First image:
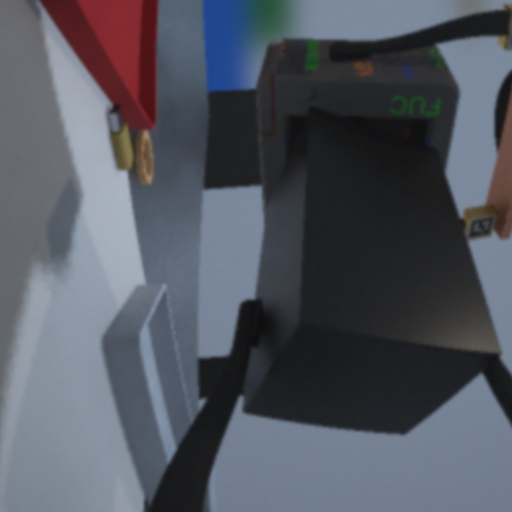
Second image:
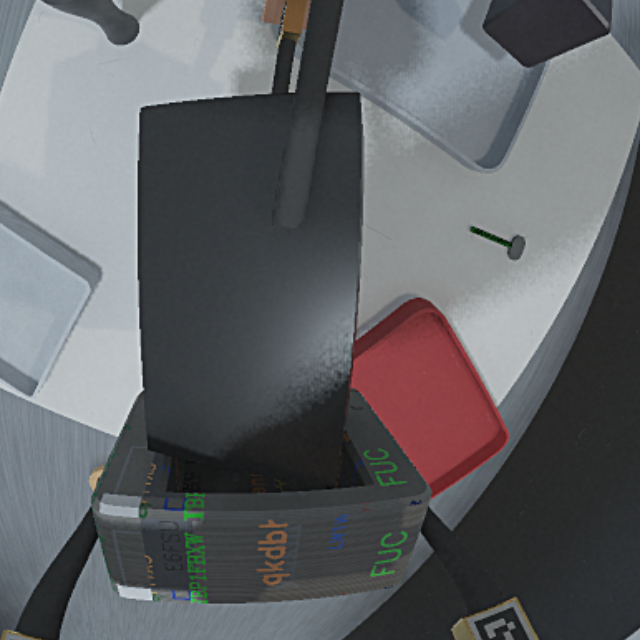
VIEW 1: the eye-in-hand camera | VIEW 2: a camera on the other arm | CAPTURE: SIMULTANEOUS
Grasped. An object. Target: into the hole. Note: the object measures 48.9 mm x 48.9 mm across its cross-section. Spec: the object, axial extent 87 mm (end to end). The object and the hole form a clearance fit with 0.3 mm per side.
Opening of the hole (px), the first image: x=356, y=177
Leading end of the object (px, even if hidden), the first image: x=349, y=178
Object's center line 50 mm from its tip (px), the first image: x=355, y=282
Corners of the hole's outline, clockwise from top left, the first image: x=289, y=119, x=429, y=122, x=412, y=224, x=291, y=223
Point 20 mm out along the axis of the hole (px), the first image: x=359, y=212
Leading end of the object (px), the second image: x=261, y=427
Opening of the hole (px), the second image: x=260, y=437
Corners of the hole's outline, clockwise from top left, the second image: x=183, y=400, x=323, y=399, x=366, y=481, x=164, y=487
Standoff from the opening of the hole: 2 mm
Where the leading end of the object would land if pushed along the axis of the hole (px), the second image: x=261, y=432
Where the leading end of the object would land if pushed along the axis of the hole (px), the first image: x=348, y=175
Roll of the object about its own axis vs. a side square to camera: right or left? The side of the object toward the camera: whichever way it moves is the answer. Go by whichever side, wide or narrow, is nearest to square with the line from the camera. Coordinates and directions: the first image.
Right
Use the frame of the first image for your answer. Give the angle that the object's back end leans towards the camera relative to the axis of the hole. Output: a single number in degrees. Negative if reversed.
0
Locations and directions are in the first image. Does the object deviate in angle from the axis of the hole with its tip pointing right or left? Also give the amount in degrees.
0°
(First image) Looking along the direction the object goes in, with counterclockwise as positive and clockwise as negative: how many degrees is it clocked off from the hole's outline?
-20°
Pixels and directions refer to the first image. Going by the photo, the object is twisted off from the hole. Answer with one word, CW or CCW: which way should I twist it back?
CCW
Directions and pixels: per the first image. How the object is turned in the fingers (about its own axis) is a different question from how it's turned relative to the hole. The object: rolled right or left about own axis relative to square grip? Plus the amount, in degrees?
Right, 20°
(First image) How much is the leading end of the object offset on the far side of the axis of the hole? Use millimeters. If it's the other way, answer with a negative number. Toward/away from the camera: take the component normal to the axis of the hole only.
-1
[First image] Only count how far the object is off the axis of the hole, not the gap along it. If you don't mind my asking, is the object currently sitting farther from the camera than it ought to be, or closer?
closer
